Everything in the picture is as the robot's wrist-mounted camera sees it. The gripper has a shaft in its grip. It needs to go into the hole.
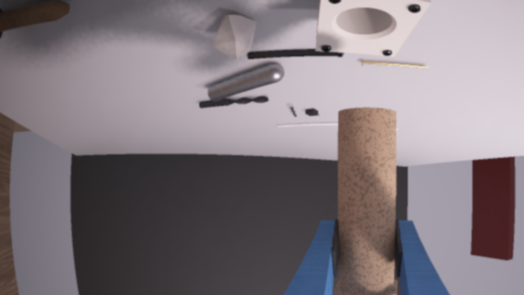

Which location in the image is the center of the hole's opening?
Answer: [364, 24]
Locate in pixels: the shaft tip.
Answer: [367, 112]
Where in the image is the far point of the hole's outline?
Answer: [364, 37]
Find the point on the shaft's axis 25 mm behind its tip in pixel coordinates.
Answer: [367, 167]
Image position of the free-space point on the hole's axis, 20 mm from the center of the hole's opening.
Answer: [363, 61]
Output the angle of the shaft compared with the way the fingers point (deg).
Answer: 64.4°
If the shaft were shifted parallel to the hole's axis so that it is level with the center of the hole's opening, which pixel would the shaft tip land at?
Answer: [367, 30]
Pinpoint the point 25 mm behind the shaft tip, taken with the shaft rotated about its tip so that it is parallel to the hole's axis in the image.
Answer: [367, 167]
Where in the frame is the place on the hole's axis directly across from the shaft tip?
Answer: [363, 109]
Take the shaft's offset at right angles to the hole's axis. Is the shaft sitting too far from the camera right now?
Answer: Yes
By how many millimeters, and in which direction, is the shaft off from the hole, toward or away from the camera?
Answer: 5.1 mm away from the camera
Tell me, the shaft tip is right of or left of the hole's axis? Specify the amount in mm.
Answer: right, 1.6 mm
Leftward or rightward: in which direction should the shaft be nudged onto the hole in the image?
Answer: Leftward
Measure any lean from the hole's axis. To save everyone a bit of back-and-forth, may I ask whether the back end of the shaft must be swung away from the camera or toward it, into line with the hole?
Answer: Toward
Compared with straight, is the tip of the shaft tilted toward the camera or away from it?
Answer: The tip is tilted 6.7° toward the camera.
